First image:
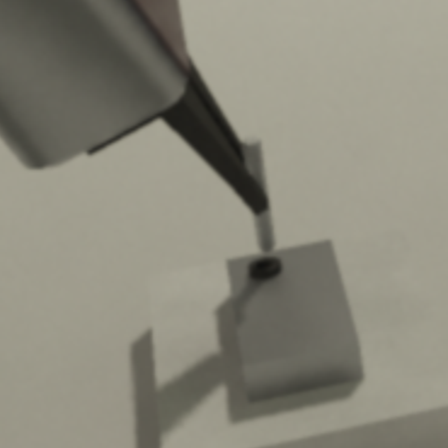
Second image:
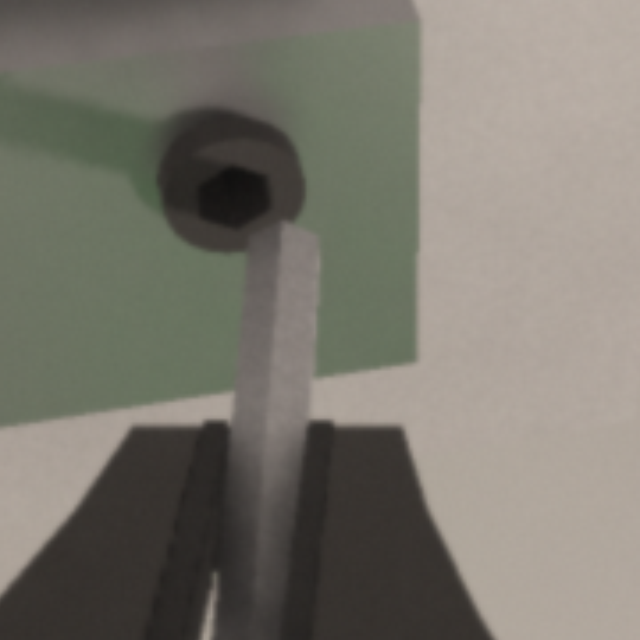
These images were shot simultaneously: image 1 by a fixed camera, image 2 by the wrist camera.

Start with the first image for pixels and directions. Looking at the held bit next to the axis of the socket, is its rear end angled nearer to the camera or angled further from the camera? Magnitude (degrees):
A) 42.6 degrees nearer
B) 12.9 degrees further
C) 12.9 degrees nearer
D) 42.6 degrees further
C

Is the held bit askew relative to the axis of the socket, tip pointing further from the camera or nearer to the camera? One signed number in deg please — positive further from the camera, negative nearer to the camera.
12.9

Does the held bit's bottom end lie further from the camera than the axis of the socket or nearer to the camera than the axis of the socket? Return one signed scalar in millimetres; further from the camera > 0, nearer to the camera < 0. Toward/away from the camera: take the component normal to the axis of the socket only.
3

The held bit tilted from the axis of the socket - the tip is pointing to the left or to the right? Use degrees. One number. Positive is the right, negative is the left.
0.0
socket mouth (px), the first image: (264, 264)
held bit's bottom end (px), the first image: (267, 247)
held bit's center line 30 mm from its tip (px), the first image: (254, 165)
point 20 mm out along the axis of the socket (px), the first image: (255, 202)
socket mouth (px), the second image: (235, 197)
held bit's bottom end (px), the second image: (284, 247)
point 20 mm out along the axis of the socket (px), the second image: (288, 408)
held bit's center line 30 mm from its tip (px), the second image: (258, 608)
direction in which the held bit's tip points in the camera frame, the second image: [-0.01, -0.70, 0.72]
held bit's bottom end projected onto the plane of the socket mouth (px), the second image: (274, 210)
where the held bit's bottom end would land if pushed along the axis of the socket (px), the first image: (268, 259)

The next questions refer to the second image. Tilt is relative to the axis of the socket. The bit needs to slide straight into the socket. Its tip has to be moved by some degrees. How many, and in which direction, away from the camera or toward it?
2.2 degrees, toward the camera.

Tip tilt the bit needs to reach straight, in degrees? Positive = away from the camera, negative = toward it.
-2.2°
